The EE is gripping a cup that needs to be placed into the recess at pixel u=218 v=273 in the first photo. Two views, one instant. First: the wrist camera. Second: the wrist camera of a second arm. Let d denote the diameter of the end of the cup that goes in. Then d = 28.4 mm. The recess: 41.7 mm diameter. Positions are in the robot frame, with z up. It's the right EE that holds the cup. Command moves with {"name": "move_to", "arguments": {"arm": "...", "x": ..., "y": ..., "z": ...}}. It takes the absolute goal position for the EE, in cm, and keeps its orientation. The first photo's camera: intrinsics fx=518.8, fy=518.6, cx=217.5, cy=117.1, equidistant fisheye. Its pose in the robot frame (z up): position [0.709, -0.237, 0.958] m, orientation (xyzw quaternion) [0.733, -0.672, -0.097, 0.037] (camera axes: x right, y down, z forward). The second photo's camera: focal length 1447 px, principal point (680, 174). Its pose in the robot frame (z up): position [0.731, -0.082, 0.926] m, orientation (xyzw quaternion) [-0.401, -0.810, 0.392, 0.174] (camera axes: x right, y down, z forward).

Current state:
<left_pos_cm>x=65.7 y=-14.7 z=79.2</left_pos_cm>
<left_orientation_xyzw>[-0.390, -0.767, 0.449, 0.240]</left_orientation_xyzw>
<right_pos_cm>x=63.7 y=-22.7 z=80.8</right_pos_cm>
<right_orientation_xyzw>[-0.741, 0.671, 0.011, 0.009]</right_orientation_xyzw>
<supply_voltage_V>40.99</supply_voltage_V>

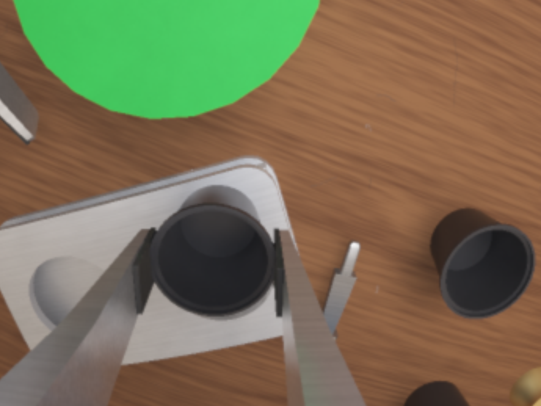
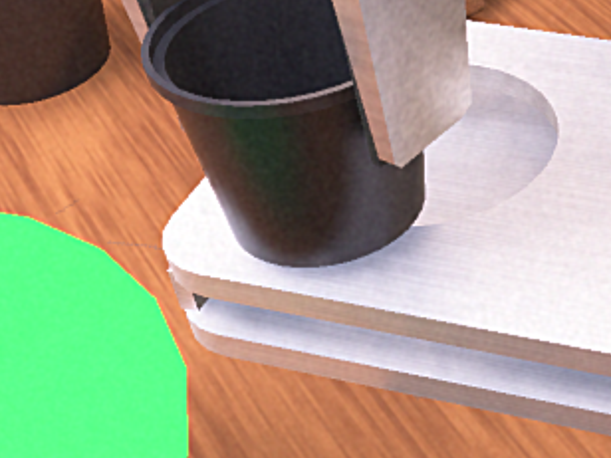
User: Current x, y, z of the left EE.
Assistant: x=65.7 y=-14.7 z=79.2

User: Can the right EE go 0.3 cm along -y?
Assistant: {"name": "move_to", "arguments": {"arm": "right", "x": 63.7, "y": -23.0, "z": 80.8}}
